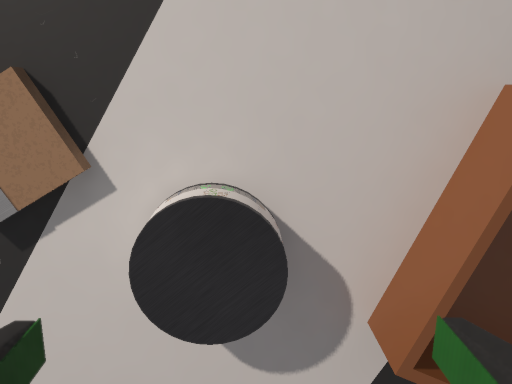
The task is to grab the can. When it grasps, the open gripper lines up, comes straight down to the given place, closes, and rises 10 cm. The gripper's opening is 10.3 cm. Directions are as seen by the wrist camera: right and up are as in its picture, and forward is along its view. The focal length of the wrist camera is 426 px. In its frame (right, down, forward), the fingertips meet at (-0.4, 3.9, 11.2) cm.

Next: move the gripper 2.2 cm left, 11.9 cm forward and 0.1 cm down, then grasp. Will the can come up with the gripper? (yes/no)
yes
